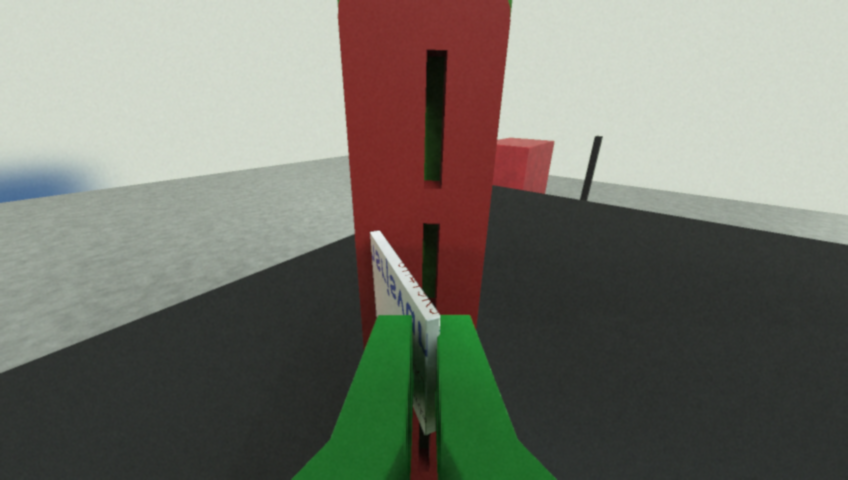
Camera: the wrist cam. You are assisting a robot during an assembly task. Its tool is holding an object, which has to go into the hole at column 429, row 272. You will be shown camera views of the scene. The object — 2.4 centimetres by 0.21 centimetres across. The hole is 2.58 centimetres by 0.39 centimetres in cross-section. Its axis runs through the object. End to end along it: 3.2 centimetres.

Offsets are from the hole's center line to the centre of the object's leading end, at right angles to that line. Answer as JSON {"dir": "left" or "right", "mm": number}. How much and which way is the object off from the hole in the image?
{"dir": "left", "mm": 12}
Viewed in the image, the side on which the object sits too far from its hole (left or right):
Left
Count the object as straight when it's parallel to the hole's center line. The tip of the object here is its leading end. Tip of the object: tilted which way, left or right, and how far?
22° to the left
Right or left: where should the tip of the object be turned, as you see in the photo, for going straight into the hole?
right
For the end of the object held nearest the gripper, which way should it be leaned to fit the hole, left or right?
left
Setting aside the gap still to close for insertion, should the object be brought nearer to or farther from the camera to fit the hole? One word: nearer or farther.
nearer
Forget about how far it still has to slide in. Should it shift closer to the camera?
Yes
